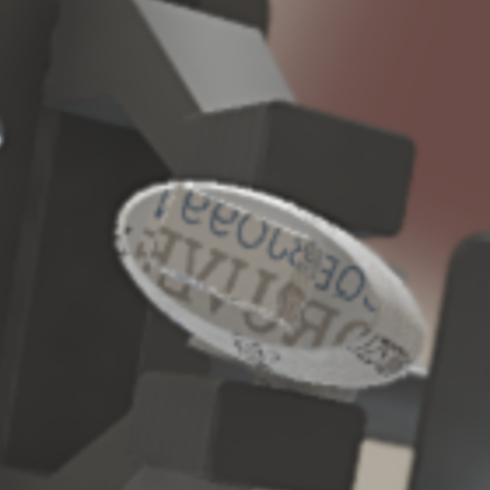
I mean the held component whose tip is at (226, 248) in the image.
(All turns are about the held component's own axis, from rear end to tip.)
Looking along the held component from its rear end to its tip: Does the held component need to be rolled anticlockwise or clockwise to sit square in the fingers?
clockwise
